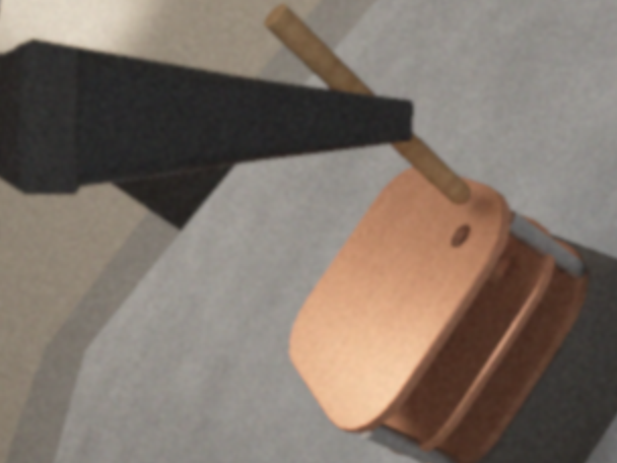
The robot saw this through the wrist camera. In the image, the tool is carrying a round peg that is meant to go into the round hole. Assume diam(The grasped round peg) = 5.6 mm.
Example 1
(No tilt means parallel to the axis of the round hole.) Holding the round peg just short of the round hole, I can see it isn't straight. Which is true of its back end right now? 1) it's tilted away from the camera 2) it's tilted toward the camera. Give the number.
2
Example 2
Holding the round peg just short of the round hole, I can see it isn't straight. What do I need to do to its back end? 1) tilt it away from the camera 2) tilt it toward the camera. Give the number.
1
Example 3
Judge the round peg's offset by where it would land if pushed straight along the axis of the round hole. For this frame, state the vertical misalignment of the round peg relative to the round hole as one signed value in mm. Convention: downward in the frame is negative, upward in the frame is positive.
+8 mm
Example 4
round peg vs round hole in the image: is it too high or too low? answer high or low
high
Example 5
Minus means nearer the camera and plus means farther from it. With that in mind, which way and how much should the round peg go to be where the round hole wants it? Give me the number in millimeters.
-6 mm
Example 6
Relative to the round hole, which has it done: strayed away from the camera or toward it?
away
